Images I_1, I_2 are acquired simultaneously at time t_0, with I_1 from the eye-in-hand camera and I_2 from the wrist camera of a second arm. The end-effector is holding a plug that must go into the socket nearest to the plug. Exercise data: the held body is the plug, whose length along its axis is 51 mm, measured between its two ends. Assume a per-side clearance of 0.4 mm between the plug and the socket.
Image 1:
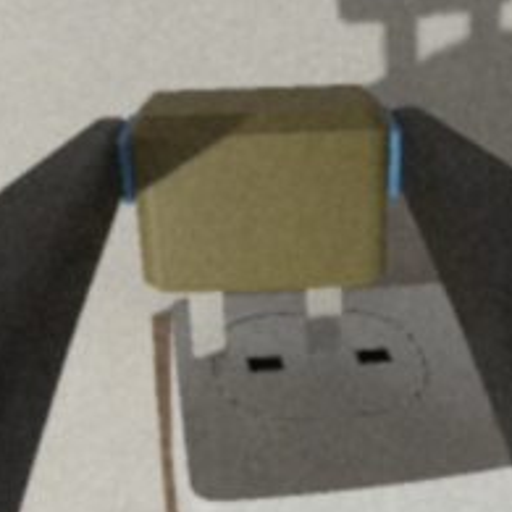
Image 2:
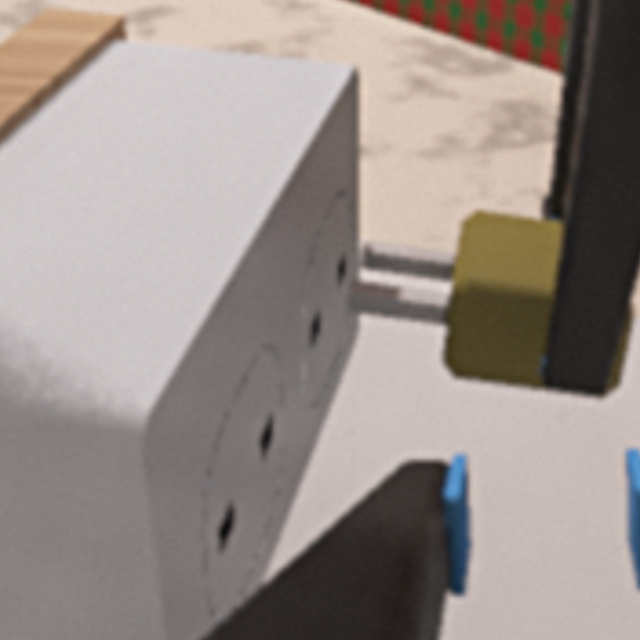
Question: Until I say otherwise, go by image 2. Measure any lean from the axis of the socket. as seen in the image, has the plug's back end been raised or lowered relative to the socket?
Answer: it's been lowered.
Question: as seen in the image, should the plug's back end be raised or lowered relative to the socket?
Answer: it should be raised.
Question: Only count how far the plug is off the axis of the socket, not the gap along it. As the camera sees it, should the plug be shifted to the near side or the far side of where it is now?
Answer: the near side
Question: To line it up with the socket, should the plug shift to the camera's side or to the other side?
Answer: the camera's side
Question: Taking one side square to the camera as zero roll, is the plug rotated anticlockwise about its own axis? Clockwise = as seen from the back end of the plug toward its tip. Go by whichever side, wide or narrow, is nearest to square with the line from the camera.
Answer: yes
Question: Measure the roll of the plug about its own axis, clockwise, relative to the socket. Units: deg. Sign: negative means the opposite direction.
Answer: +8.0
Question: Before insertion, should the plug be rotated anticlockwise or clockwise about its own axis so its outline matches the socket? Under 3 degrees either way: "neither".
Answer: anticlockwise
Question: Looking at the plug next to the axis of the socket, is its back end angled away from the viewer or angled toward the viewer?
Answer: away
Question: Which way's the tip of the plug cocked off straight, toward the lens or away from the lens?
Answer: Toward
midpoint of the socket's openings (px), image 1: (320, 360)
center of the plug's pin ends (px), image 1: (266, 351)
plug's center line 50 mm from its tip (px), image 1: (258, 107)
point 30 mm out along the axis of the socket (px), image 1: (333, 231)
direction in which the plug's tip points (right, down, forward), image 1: [0.03, 0.96, 0.26]
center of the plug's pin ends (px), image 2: (356, 274)
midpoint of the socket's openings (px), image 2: (329, 298)
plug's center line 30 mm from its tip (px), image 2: (511, 296)
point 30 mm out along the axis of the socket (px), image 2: (491, 315)
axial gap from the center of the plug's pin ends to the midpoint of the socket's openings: 2.8 mm
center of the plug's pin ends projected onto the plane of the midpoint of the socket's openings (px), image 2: (341, 272)
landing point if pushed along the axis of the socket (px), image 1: (266, 362)
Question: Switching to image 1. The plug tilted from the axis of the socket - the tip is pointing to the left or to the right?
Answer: right
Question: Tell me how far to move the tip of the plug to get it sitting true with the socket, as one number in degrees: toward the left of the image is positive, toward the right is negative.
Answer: 4.9°
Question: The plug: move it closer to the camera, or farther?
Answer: Farther
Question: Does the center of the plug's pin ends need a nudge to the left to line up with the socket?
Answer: no
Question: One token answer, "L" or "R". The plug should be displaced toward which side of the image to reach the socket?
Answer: R
